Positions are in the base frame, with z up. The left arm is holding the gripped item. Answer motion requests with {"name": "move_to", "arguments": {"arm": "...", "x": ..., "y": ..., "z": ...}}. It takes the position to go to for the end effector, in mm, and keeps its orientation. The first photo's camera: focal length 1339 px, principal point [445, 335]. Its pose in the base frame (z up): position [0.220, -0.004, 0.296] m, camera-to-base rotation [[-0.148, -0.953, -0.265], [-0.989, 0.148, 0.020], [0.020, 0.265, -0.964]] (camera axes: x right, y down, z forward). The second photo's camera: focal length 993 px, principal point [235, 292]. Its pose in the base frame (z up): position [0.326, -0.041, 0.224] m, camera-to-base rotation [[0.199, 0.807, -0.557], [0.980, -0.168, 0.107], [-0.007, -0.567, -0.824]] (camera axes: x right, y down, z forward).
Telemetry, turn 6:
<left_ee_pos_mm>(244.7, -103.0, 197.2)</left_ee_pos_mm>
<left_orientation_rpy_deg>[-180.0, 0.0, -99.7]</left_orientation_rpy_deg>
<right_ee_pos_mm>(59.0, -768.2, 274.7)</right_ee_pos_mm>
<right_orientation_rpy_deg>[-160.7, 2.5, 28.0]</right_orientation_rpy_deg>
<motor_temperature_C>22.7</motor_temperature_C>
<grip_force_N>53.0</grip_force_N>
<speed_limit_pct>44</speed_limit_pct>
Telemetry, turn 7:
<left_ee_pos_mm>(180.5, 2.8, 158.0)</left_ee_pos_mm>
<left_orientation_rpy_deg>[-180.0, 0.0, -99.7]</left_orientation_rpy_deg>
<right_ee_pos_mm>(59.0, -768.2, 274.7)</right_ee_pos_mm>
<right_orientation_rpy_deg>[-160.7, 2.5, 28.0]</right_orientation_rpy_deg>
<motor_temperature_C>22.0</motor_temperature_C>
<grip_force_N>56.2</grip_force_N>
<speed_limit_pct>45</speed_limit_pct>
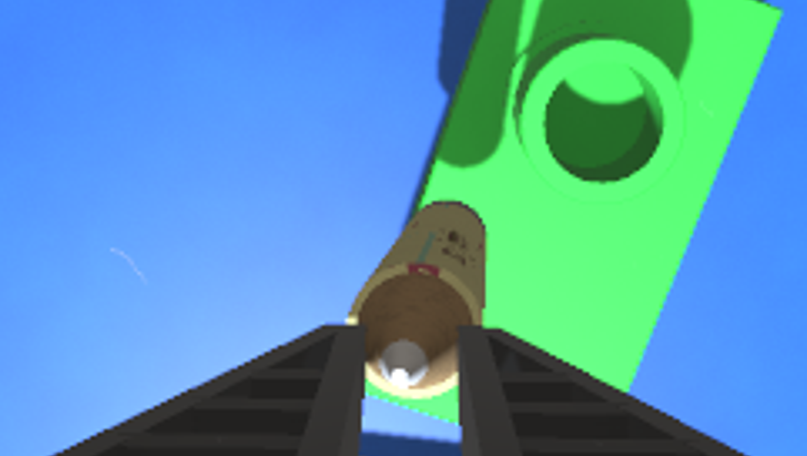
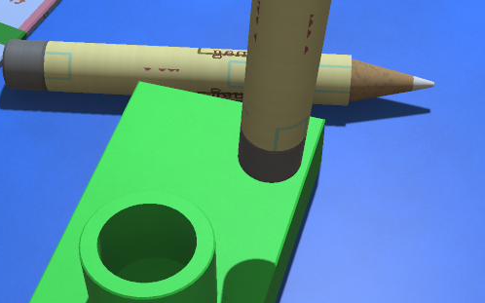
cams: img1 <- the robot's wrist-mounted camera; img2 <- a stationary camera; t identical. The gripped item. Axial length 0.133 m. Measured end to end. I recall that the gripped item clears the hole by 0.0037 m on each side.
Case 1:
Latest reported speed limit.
45%
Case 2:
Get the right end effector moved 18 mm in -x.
{"name": "move_to", "arguments": {"arm": "right", "x": 41.0, "y": -768.2, "z": 274.7}}
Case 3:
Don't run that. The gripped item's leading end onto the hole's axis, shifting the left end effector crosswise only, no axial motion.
{"name": "move_to", "arguments": {"arm": "left", "x": 197.5, "y": -29.6, "z": 158.0}}
